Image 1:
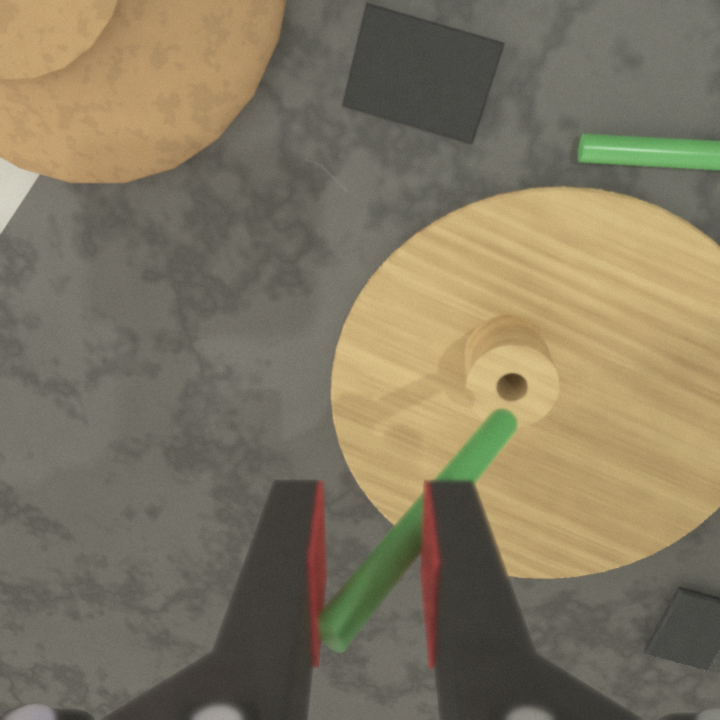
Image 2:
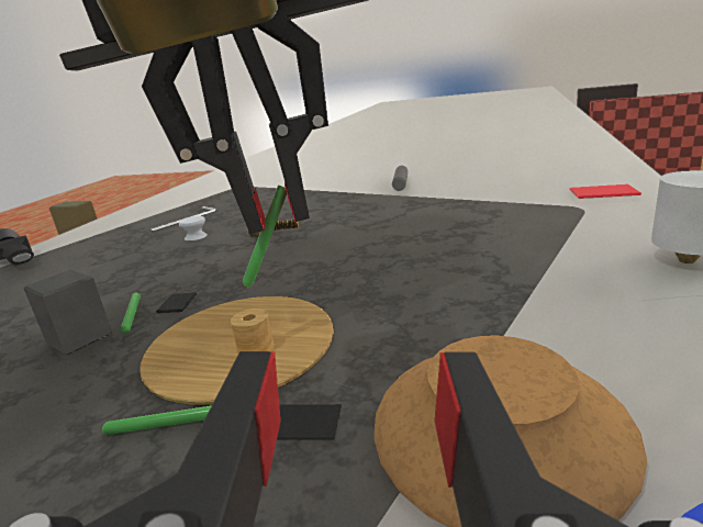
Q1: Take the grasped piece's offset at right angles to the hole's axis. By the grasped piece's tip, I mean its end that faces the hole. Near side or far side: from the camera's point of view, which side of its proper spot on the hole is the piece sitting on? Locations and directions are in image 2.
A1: Near side
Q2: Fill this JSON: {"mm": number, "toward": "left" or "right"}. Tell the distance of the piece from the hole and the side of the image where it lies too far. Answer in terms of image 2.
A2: {"mm": 1.7, "toward": "right"}
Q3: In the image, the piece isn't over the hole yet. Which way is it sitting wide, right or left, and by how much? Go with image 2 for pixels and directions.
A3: Right, 1.7 mm
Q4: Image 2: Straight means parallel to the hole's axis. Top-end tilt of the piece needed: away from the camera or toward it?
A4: The top end needs tilting 10° toward the camera.
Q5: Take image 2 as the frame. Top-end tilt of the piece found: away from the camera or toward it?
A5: The top end is tilted 10° away from the camera.
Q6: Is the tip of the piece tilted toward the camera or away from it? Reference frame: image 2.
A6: toward
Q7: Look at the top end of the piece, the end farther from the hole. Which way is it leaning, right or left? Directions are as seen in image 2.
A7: Right
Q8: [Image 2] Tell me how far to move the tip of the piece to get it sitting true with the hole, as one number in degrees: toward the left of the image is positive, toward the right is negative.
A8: -31°
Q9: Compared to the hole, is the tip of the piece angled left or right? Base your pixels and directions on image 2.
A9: Left.
